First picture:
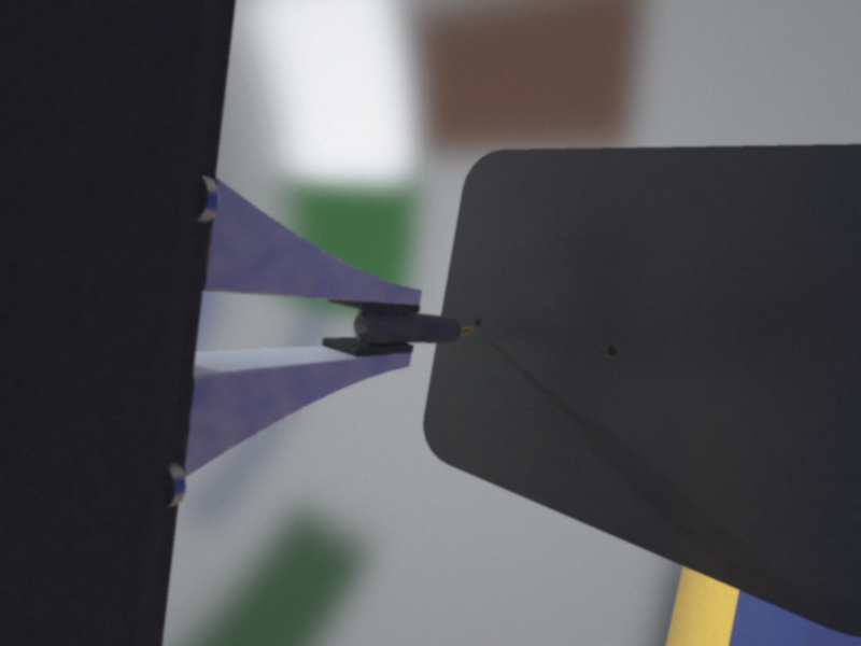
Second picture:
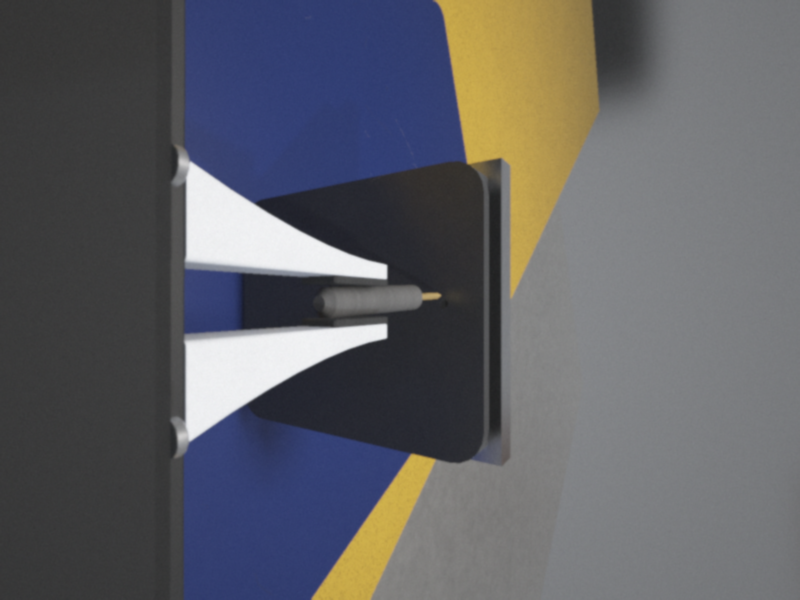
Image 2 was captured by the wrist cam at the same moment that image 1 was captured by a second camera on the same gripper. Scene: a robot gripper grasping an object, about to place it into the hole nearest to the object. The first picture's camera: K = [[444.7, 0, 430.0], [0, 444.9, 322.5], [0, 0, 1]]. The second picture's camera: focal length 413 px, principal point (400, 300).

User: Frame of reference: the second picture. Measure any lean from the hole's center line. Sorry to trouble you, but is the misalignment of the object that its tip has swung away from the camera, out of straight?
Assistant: No

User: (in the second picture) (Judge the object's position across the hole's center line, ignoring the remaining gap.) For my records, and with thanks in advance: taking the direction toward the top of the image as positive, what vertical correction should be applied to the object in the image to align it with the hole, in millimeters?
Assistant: -2.8 mm

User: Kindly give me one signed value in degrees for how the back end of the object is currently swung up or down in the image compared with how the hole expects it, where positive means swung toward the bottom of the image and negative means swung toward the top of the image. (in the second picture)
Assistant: +2.5°

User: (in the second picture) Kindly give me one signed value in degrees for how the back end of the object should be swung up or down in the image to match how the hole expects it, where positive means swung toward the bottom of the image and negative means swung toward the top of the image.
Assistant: -2.5°

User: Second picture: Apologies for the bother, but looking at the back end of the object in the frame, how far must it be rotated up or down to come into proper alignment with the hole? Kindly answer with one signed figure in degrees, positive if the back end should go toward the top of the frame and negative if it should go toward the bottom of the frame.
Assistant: +2.5°
